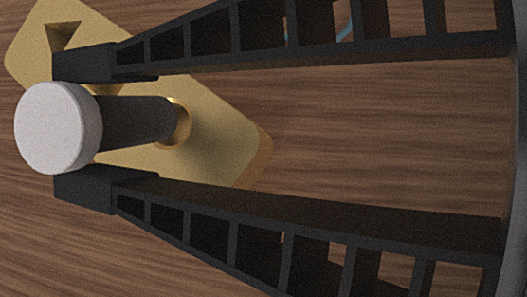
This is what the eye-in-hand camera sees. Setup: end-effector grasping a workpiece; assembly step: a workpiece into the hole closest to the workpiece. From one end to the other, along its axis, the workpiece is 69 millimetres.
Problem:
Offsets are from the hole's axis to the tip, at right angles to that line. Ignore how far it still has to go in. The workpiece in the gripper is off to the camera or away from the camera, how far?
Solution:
To the camera, 1.1 mm.
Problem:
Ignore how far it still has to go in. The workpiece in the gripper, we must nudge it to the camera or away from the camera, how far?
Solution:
Away from the camera, 1.1 mm.
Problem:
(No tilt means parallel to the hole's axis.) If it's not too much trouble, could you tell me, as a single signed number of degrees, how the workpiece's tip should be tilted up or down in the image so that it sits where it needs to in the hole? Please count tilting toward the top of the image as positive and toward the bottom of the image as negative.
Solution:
-12°
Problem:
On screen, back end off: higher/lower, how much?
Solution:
Lower, 12°
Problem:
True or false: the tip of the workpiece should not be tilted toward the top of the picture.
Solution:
True
